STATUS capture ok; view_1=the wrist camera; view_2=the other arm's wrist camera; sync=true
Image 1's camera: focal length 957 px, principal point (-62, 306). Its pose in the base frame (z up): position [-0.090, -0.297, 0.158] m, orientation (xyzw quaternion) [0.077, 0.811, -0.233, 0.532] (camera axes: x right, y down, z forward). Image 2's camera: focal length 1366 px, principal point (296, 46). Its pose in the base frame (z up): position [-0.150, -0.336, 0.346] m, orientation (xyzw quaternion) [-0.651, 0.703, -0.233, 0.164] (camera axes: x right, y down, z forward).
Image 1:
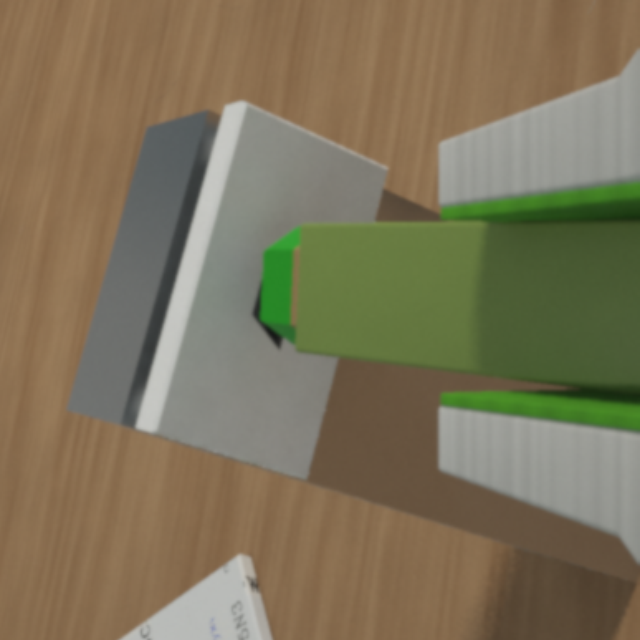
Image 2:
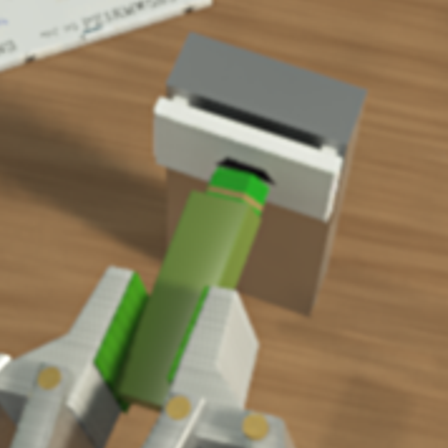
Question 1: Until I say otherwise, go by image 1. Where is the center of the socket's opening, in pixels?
(278, 287)
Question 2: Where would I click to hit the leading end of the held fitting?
(276, 285)
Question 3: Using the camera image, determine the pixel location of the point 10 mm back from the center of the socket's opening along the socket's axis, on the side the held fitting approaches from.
(338, 287)
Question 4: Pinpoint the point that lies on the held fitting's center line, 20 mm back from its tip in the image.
(433, 294)
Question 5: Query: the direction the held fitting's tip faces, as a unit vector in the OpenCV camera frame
[-0.45, -0.06, 0.89]
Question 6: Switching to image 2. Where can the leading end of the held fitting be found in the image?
(237, 175)
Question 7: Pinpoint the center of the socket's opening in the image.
(245, 169)
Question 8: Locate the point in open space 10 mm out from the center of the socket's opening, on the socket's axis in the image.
(229, 208)
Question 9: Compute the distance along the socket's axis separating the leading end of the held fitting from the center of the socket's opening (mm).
3.5
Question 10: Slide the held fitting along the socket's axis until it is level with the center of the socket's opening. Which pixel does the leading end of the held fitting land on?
(243, 161)
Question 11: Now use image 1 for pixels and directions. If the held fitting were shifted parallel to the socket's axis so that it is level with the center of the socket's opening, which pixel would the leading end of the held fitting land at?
(257, 285)
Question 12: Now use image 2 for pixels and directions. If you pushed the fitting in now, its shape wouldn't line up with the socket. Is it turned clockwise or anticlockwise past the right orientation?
It's turned anticlockwise past it.
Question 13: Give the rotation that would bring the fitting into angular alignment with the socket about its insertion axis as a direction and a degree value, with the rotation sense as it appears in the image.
clockwise 17 deg
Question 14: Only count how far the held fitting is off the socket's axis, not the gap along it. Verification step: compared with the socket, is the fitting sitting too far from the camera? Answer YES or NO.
NO
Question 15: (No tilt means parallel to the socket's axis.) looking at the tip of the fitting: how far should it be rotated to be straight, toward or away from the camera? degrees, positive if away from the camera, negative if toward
+8°
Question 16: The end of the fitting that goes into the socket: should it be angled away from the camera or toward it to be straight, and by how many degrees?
Away from the camera, 8°
